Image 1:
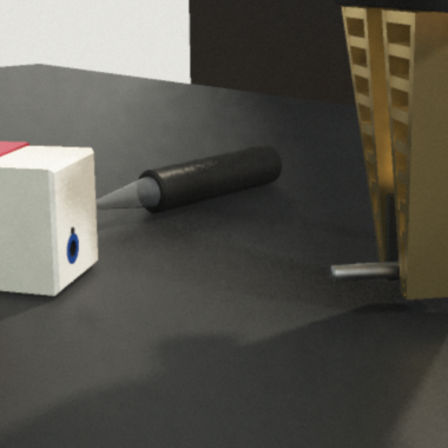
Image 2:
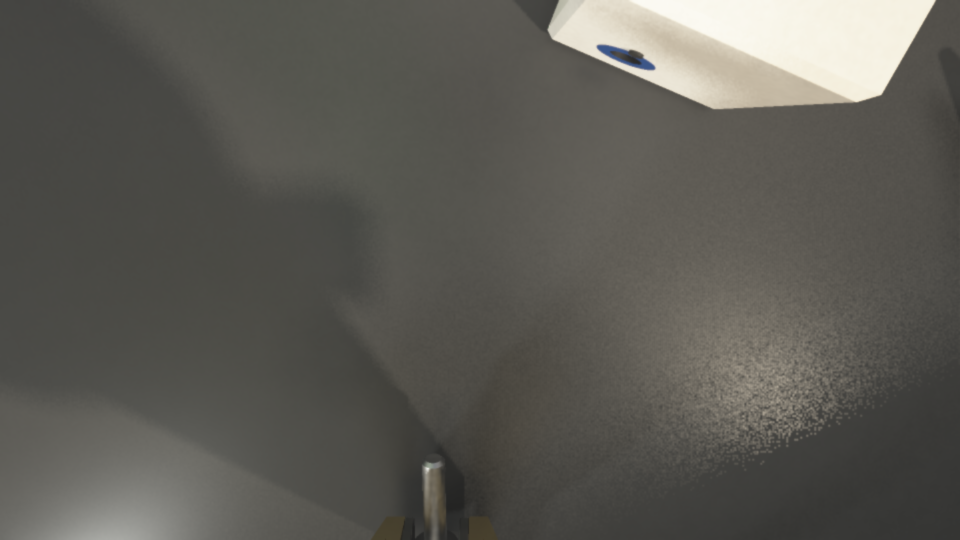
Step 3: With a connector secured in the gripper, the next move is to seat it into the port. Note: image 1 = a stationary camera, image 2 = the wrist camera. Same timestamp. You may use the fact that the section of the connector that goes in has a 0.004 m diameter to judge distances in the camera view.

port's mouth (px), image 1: (72, 248)
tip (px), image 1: (331, 273)
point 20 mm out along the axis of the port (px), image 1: (142, 253)
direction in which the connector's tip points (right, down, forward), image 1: [-1.00, 0.06, -0.02]
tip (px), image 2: (433, 458)
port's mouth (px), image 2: (625, 57)
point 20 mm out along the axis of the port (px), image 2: (565, 194)
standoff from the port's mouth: 69.8 mm
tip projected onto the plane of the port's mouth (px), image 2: (608, 51)
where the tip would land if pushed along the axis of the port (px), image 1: (69, 253)

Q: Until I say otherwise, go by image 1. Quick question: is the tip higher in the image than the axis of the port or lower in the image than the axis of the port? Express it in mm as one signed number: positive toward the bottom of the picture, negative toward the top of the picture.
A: 1.5

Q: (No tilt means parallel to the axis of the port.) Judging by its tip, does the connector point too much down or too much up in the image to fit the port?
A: down

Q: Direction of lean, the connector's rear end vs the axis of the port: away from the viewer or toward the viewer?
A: away

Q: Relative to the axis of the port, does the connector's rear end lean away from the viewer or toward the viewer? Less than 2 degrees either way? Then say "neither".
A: away

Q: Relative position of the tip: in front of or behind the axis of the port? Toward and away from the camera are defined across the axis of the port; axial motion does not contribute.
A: in front

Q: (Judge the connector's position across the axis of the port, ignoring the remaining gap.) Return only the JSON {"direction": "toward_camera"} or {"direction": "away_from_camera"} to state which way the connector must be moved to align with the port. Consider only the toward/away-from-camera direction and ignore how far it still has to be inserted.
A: {"direction": "away_from_camera"}
